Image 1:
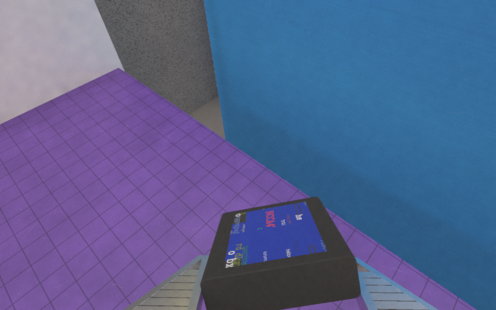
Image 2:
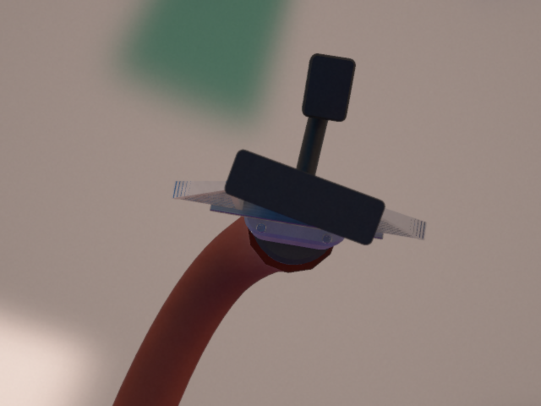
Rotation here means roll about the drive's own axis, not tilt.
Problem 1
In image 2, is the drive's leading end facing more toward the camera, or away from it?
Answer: Toward
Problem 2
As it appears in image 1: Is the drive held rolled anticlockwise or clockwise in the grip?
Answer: Anticlockwise
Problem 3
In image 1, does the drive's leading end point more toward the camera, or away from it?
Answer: Away
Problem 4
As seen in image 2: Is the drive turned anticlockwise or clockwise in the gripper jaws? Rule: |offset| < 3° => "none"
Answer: Clockwise
